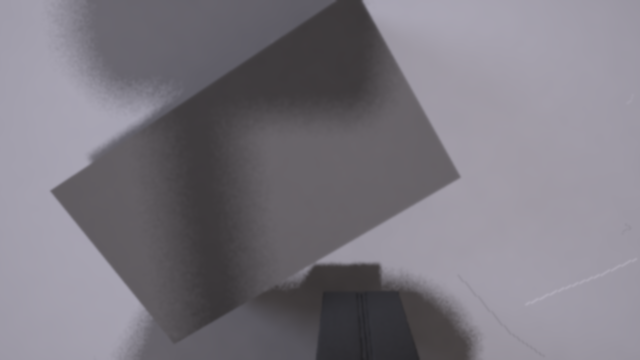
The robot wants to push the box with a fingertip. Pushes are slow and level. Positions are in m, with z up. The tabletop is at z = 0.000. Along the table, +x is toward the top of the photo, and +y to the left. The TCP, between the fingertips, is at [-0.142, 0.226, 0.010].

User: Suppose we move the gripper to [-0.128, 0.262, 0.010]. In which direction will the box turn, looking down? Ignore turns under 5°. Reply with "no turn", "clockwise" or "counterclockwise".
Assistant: clockwise
